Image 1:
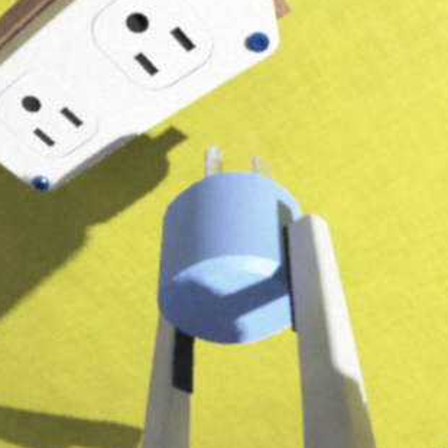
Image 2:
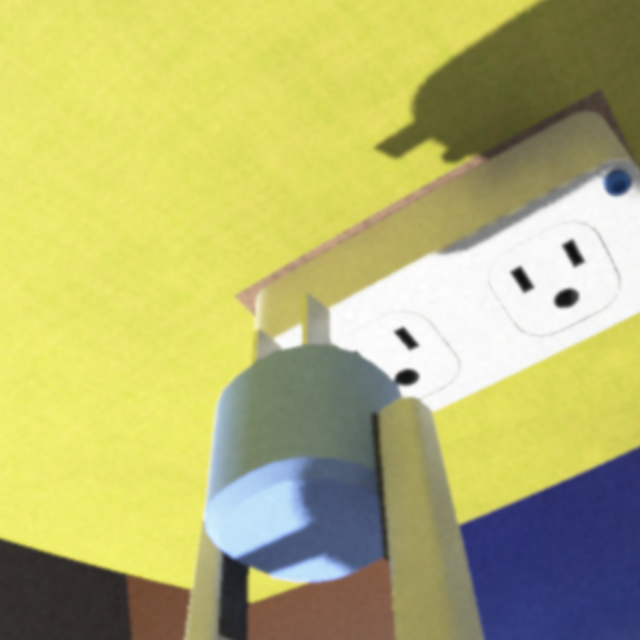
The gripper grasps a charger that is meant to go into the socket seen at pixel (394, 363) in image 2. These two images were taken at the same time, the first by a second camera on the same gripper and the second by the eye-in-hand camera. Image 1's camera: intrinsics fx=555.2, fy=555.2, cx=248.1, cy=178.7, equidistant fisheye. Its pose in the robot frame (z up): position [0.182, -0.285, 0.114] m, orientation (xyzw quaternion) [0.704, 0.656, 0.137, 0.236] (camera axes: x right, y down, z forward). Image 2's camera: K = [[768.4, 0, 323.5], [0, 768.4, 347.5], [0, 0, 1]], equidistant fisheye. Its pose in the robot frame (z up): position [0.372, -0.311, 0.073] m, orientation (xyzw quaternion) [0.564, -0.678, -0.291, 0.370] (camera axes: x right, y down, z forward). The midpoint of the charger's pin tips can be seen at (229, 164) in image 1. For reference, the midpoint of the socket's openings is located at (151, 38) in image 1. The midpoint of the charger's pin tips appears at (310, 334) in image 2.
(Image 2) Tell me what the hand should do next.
Turn the charger 8° clockwise, as seen from its tail end. Move the charger 17.2 mm right and 29.0 mm away from the camera. Then guide it straight in.
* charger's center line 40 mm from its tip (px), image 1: (233, 290)
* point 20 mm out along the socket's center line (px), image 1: (142, 80)
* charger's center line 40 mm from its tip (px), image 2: (310, 506)
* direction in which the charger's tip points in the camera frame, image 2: [-0.01, -0.68, 0.73]
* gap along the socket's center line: 19.4 mm
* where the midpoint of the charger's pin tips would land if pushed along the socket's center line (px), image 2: (308, 272)
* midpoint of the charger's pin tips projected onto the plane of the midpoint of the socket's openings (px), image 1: (229, 119)

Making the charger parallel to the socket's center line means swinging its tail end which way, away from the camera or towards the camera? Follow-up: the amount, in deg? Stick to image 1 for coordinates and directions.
0°
